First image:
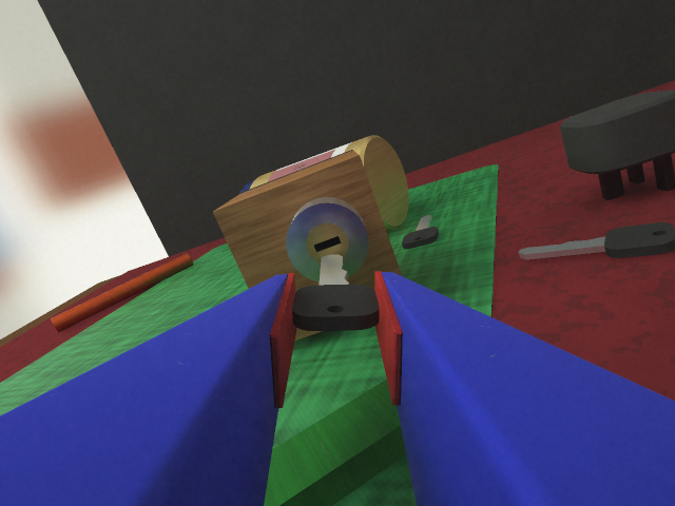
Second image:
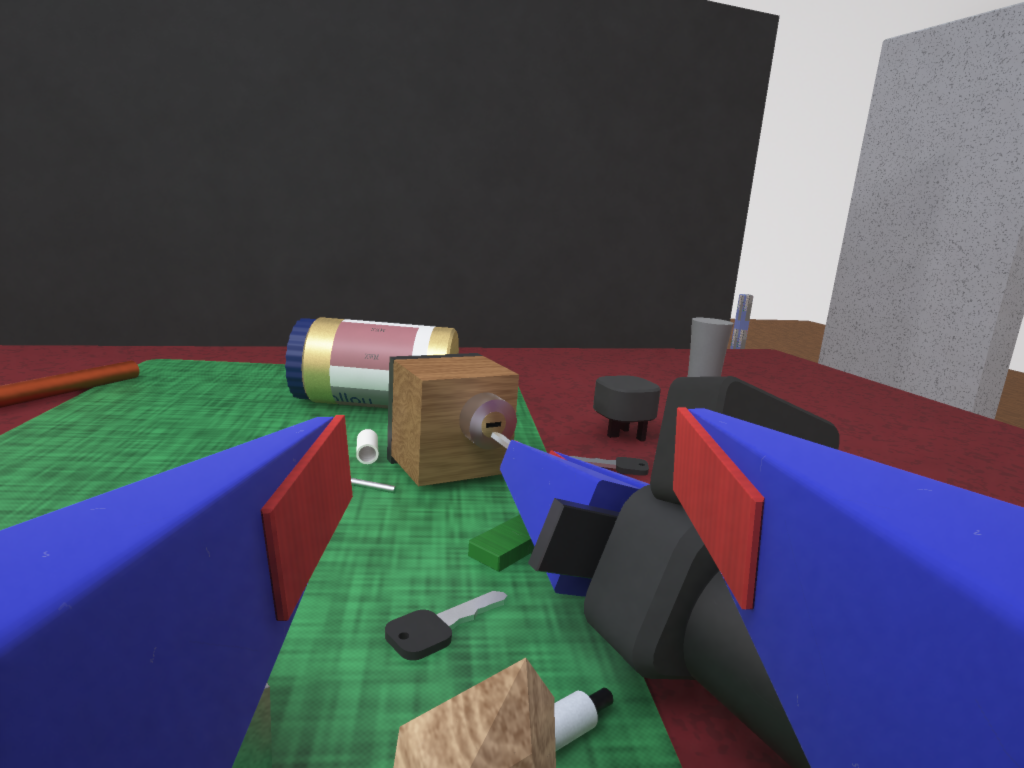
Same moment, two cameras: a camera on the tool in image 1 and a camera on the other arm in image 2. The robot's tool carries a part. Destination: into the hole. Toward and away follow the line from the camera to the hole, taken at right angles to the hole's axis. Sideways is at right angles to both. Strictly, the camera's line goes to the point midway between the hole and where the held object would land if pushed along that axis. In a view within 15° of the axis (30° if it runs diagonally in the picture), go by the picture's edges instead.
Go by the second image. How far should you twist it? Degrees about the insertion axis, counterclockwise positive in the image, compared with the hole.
+20
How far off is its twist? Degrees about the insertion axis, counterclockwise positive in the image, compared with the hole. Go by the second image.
-20
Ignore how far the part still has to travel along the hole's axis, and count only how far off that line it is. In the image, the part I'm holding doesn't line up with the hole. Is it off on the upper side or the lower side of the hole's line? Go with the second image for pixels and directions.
lower
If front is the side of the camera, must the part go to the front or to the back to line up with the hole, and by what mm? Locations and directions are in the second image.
To the front, 3.6 mm.
